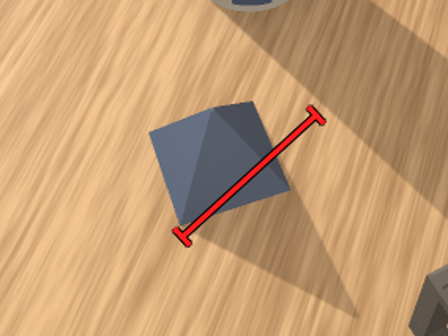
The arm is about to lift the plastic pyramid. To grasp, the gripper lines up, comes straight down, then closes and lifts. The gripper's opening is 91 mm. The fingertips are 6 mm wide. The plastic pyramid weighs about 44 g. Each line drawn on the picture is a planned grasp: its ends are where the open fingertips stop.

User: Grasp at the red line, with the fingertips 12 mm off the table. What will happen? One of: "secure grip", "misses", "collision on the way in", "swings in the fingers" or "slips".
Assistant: slips
